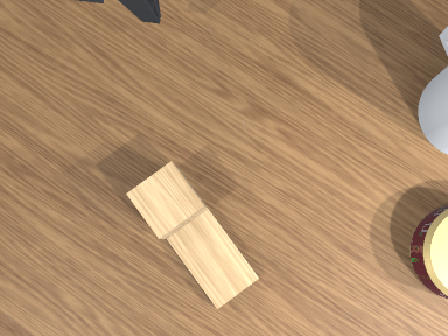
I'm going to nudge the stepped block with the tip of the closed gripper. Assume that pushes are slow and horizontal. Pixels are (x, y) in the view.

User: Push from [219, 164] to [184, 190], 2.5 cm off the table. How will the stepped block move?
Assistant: It slides, and turns counterclockwise by about 10° (seen from above).
